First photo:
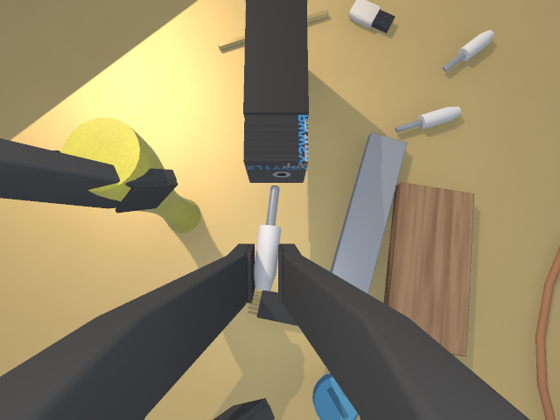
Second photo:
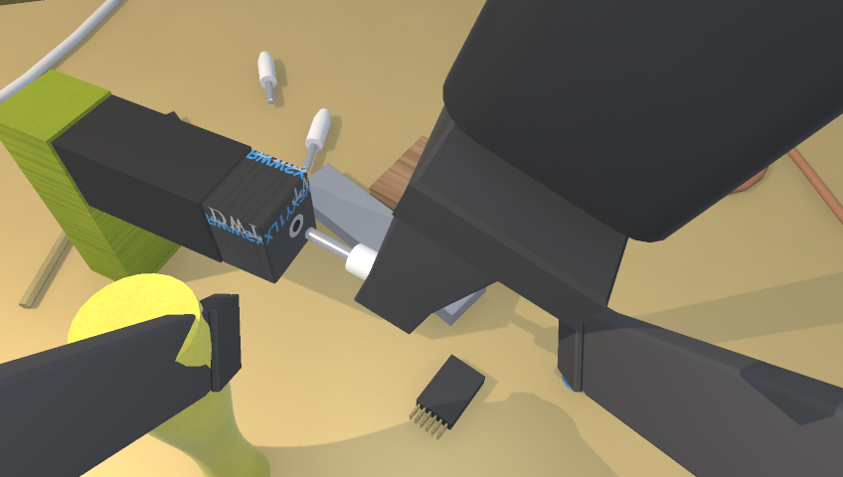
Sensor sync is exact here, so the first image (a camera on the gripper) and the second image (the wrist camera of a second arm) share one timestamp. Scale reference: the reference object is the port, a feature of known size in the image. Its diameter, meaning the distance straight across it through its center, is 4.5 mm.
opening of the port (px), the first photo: [281, 174]
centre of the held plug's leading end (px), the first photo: [275, 186]
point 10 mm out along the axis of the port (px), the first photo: [281, 196]
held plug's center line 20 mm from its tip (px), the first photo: [269, 231]
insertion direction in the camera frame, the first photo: [0.00, -0.98, 0.21]
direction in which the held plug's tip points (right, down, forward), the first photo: [0.11, -0.97, 0.21]
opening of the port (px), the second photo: [296, 225]
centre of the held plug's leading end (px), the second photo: [307, 232]
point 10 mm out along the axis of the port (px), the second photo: [323, 236]
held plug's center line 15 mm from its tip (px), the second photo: [346, 253]
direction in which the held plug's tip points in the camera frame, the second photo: [-0.85, -0.43, 0.29]
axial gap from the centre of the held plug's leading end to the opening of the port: 0.0063 m
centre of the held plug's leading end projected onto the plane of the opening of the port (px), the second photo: [290, 225]
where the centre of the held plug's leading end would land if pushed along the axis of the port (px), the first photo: [275, 172]
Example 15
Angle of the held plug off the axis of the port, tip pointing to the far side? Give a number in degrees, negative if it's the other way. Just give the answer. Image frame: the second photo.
3
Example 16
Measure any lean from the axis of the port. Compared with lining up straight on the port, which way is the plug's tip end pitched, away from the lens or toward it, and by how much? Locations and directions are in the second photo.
Away from the lens, 3°
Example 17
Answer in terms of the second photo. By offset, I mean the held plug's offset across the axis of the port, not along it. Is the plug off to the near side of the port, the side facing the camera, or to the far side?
near
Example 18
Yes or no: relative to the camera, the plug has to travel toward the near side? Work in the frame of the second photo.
No
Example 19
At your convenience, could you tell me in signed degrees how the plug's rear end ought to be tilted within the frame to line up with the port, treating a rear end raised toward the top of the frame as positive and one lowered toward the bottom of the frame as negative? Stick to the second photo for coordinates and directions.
+6°
